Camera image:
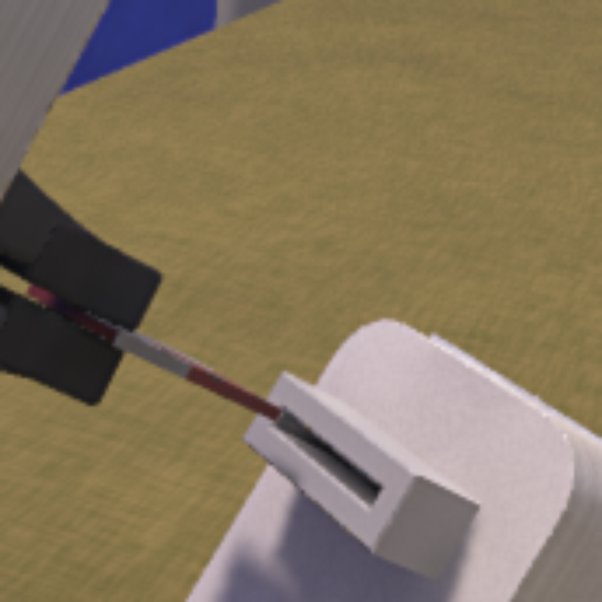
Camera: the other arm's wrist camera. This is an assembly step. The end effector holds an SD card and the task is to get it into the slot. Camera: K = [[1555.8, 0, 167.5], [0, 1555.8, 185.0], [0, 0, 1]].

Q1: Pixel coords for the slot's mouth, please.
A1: (323, 455)

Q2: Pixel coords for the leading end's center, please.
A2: (231, 388)

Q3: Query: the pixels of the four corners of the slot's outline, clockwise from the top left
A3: (282, 409), (379, 487), (368, 506), (271, 426)

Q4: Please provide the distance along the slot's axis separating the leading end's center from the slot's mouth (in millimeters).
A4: 7

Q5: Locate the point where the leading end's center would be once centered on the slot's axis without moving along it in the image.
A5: (288, 439)

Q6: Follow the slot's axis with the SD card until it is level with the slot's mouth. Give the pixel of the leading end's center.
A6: (265, 405)

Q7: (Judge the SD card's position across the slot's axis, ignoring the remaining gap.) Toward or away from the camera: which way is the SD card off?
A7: Away from the camera

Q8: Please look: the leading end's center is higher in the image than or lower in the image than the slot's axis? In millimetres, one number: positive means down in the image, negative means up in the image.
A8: -3

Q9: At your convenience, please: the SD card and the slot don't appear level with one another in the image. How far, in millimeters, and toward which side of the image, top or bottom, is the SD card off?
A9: Toward the top, 3 mm

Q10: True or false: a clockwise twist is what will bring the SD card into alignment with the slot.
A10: True

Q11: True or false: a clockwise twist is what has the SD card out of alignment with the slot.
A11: False

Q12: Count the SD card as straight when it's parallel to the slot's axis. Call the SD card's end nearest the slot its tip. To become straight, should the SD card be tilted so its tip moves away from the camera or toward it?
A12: It should be tilted so its tip moves toward the camera.

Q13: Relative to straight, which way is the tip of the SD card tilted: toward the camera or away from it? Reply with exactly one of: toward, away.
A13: away
